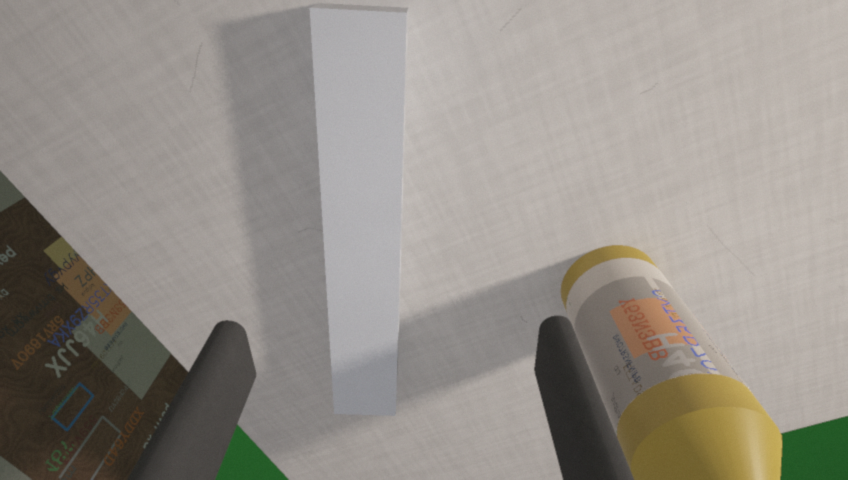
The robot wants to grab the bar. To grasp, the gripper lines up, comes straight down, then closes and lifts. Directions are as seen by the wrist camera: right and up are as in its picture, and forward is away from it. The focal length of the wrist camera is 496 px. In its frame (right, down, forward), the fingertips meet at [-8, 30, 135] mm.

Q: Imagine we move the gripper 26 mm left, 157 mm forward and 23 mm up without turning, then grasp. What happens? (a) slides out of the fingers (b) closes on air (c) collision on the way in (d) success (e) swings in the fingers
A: d

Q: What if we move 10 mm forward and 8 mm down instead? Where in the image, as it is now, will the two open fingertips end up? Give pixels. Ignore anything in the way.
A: [264, 369] and [528, 365]

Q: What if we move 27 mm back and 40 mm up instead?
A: [210, 193] and [563, 187]

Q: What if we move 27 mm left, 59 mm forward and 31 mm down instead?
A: [234, 396] and [431, 394]

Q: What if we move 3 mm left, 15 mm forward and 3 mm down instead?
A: [260, 348] and [514, 344]

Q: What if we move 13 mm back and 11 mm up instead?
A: [235, 315] and [547, 311]

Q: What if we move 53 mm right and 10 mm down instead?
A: [447, 388] and [731, 384]

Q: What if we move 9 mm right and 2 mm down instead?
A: [286, 359] and [569, 355]

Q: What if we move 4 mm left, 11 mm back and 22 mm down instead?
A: [221, 447] and [529, 443]
